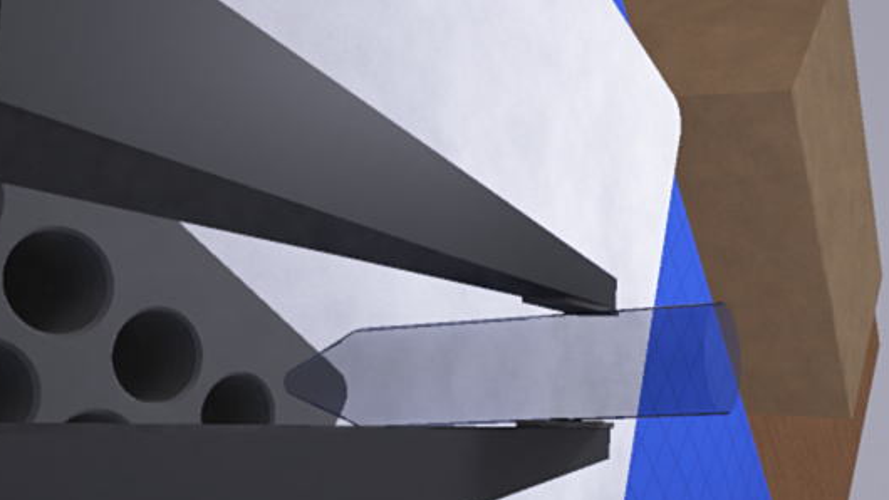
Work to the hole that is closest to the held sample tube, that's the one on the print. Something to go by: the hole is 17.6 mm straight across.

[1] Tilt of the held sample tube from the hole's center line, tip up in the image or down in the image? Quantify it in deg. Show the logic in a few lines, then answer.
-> Tip at x=292, y=382
50 mm back along its center line: x=555, y=367
If it were straight, that would be at x=554, y=395
The difference has a component of 27.2 px up in the image
At about 6.34 px/mm, that's 27.2 / 6.34 = 4.3 mm
Its tail end leans asin(4.3 / 50) = 5° that way, so its tip points down in the image
So: Down, 5 degrees
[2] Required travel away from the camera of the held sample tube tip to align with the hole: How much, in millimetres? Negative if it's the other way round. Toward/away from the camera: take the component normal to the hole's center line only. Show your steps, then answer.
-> Tip at x=292, y=382, hole at x=159, y=356
Gap along the axis ≈ 35.3 mm
Pushed straight in, it lands at x=133, y=375
Its miss has a component of 25.1 px closer to the camera
Scale that way ≈ 4.95 px/mm
Offset = 25.1 / 4.95 = 5.1 mm
So: +5.1
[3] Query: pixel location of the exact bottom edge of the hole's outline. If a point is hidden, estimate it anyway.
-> x=156, y=403
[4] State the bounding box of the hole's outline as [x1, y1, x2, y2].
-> [114, 309, 199, 403]
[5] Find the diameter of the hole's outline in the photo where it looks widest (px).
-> 94 px
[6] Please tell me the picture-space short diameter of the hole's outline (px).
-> 84 px
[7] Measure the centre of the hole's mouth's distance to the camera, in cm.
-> 21.2 cm
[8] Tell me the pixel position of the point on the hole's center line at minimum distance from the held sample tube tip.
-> x=315, y=363
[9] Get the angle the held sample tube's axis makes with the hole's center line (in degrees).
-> 5 degrees
